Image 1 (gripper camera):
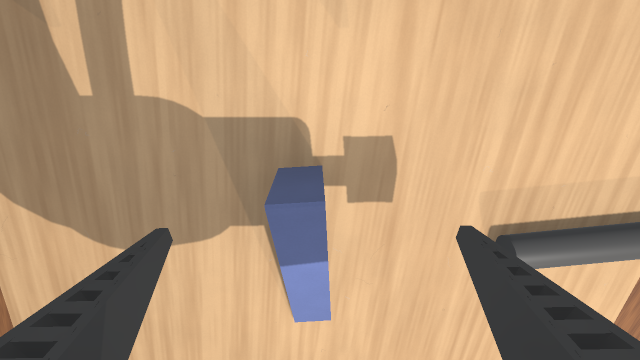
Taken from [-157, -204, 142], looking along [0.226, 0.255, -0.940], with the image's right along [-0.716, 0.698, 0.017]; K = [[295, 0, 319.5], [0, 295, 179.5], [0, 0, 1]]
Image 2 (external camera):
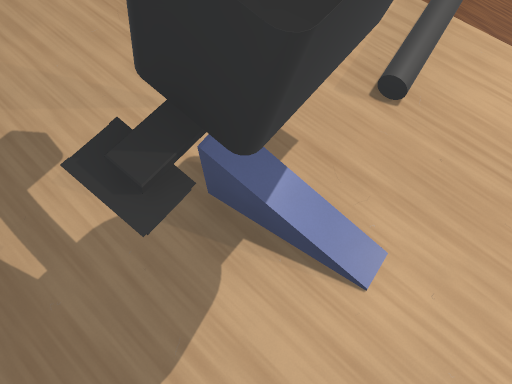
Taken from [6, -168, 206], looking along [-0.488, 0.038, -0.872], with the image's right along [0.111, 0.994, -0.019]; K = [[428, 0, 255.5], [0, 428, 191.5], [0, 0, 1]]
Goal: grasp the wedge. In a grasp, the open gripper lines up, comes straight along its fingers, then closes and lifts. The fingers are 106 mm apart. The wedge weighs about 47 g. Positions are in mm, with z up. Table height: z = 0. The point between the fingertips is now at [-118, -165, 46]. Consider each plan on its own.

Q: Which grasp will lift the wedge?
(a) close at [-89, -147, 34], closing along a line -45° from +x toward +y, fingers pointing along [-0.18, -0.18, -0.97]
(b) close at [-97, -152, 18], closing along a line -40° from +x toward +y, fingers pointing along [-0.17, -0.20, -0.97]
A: (b)

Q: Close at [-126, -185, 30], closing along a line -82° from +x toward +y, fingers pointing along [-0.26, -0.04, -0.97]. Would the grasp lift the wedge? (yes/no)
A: no

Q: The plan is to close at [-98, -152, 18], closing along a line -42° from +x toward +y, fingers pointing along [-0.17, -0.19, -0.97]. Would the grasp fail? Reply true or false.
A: false
